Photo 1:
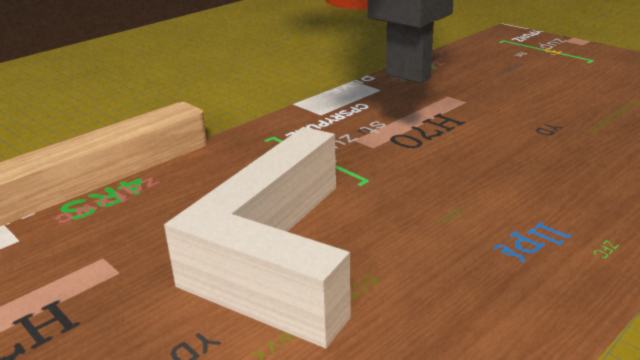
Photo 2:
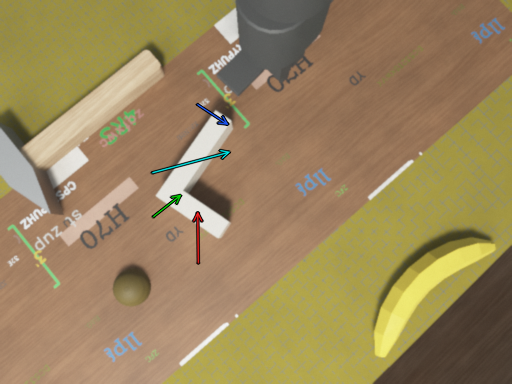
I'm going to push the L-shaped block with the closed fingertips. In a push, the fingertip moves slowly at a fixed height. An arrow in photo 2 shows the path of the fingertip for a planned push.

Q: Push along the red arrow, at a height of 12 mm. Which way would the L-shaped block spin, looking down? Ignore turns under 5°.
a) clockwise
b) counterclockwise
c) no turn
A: c
